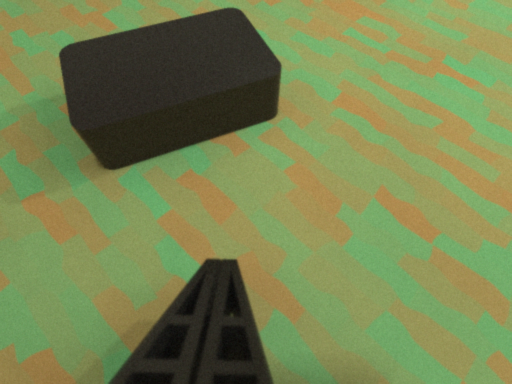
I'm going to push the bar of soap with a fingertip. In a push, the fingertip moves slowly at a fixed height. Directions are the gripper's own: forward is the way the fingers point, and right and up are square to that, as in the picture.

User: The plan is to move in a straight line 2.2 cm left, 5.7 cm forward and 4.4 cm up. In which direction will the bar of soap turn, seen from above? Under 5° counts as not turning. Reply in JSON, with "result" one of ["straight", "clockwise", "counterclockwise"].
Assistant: {"result": "straight"}

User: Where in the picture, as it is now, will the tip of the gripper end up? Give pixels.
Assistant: (182, 104)

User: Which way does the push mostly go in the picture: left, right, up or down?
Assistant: up

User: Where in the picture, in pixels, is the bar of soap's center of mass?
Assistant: (175, 83)
